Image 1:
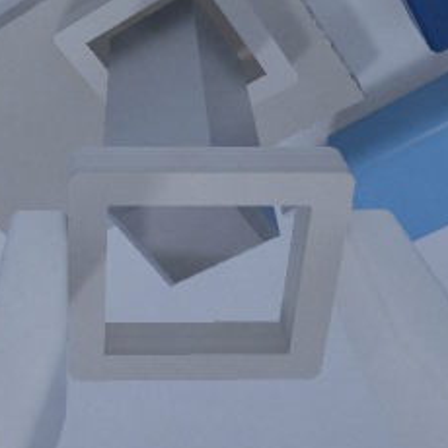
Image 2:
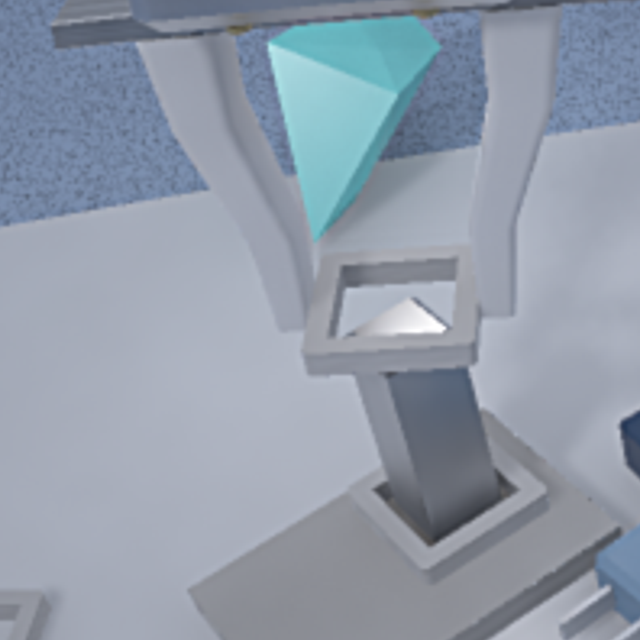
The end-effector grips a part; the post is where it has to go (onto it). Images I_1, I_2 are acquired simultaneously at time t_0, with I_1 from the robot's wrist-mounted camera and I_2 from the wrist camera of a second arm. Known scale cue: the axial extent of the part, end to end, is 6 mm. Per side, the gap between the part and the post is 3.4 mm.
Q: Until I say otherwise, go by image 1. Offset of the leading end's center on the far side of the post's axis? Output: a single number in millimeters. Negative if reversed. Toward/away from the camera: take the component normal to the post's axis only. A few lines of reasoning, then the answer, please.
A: Image 1: leading end at (197, 253), post at (190, 230)
Image 2: leading end at (398, 319), post at (398, 329)
Let g be the gap along the axis, d the offset away from image 1's camera, and s the offset to the right in image 1
s ≈ 0.6 mm
In image 1 it looks 3.2 mm out along the axis: 0.67 g + 0.74 d = 3.2
In image 2 it looks 2.1 mm out along the axis: 0.79 g - 0.61 d - 0.07 s = 2.1
Solving: g = 3.6 mm, d = 1.1 mm
Final answer: 1.1
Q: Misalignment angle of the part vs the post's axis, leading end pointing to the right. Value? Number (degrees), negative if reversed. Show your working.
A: Leading end at (197, 253)
10 mm back along its center line: (207, 305)
If it were straight, that would be at (201, 307)
The difference has a component of 5.7 px to the right
At about 7.79 px/mm, that's 5.7 / 7.79 = 0.7 mm
Its tail end leans asin(0.7 / 10) = 4° that way, so its leading end points to the left
Final answer: -4
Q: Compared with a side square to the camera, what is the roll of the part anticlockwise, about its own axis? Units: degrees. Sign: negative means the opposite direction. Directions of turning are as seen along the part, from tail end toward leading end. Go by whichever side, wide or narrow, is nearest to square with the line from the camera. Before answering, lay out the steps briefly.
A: Across its leading end, its midline runs from (68, 253) to (324, 252)
Square to the camera, that would run from (71, 275) to (325, 230)
So it's rolled about 12° clockwise
Final answer: -12
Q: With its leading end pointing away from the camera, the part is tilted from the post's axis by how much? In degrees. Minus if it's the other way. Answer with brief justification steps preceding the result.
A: Leading end at (197, 253)
10 mm back along its center line: (207, 305)
If it were straight, that would be at (201, 307)
The difference has a component of 2.1 px nearer to the camera
At about 5.57 px/mm, that's 2.1 / 5.57 = 0.4 mm
Its tail end leans asin(0.4 / 10) = 2° that way, so its leading end points further from the camera
Final answer: 2
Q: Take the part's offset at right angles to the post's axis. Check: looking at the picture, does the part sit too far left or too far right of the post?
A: Too far right
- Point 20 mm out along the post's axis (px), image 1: (199, 342)
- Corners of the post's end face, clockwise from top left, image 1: (117, 218), (207, 172), (263, 242), (175, 283)
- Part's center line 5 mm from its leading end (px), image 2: (394, 300)
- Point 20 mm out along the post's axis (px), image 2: (378, 256)
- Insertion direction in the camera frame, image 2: [0.08, 0.76, 0.65]
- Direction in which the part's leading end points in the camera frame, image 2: [0.02, 0.79, 0.61]
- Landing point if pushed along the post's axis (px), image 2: (401, 332)
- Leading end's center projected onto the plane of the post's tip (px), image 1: (195, 235)
